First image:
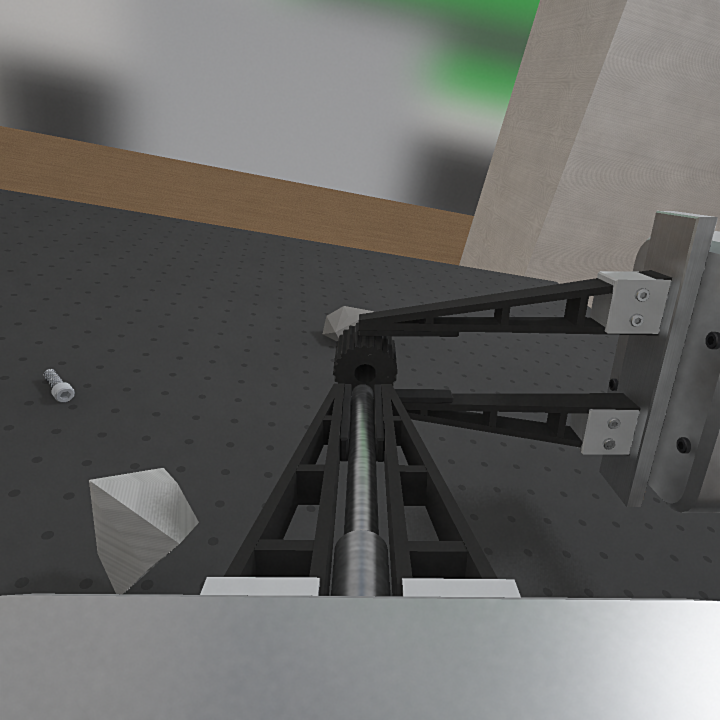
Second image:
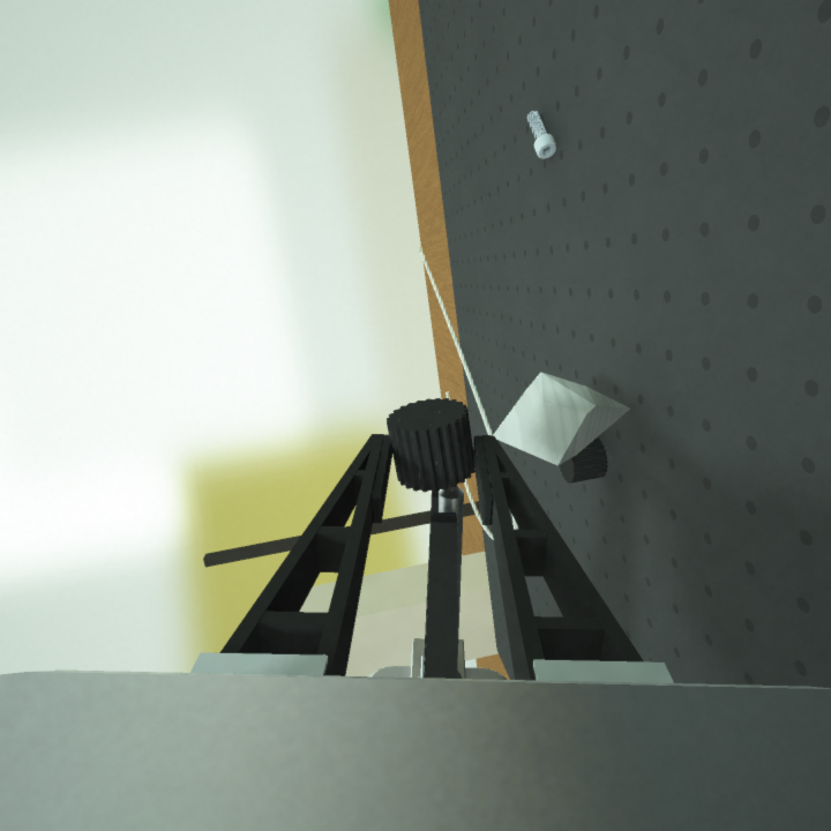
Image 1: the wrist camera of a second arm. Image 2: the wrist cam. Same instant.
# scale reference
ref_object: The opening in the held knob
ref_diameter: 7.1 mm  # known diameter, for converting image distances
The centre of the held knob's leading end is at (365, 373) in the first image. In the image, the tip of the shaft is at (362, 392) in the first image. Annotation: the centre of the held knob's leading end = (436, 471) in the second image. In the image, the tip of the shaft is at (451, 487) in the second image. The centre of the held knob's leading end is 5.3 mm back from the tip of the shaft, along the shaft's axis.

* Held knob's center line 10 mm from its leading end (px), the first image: (365, 357)
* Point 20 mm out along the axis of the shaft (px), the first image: (362, 368)
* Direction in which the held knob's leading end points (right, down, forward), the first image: [-0.01, 0.51, -0.86]
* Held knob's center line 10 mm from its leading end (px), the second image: (430, 437)
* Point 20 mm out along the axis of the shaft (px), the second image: (453, 419)
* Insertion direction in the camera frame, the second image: [0.00, 0.93, 0.38]
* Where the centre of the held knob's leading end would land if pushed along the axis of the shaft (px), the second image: (436, 488)
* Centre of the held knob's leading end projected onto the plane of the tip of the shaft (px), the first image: (365, 380)
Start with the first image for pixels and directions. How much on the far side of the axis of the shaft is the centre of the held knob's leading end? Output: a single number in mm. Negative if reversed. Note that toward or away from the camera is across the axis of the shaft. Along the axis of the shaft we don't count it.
-4.2
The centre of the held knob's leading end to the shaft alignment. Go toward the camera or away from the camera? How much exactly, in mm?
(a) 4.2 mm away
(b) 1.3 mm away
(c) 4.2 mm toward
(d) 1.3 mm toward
a
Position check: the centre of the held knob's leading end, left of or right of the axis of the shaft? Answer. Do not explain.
Right
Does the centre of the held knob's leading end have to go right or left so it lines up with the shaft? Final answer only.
Left
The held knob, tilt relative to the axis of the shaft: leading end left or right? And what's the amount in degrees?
1° left
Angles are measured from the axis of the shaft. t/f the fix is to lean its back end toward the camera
false
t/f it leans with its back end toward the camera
true
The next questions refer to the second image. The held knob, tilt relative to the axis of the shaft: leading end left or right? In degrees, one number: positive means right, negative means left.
9
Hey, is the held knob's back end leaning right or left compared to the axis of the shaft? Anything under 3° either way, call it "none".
Left
